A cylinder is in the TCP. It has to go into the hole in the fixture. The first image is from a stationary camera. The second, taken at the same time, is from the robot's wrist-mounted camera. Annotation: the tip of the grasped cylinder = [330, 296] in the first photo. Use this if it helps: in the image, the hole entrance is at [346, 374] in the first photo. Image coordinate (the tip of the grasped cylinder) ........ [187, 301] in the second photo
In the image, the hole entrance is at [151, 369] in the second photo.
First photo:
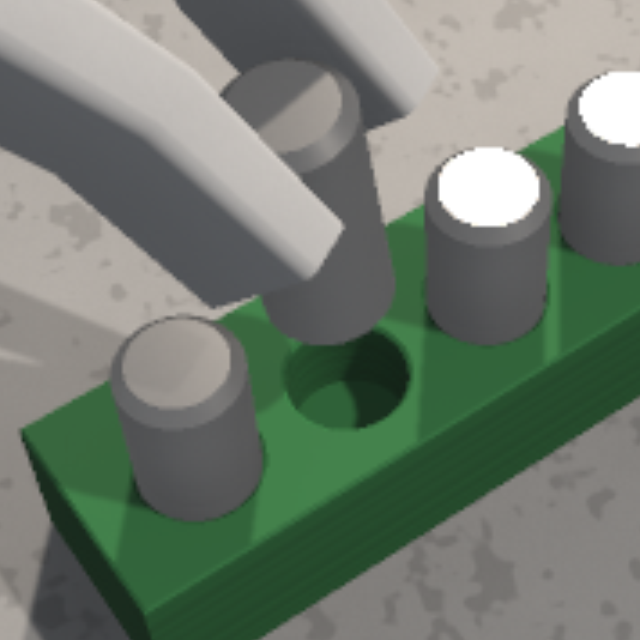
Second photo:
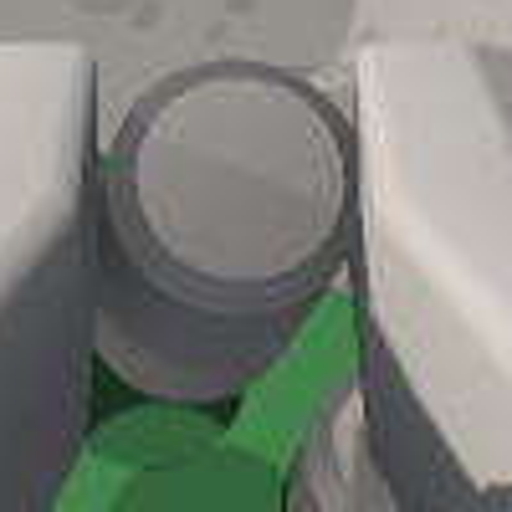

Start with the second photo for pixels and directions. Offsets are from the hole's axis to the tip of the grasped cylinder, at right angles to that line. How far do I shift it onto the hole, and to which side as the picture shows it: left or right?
3 mm to the left
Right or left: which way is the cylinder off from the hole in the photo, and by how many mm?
Right, 3 mm
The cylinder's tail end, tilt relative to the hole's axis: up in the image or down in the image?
Down
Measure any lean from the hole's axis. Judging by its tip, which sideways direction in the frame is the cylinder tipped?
Left
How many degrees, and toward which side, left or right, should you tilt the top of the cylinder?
4.0 degrees, left
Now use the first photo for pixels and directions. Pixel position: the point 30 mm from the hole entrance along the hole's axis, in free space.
[336, 252]
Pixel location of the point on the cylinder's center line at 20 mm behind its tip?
[308, 210]
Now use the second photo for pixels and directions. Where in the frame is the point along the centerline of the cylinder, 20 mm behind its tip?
[210, 248]
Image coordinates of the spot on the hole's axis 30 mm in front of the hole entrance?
[153, 282]
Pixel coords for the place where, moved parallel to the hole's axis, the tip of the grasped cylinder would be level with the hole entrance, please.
[183, 367]
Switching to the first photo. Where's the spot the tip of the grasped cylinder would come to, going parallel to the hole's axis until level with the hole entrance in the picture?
[339, 390]
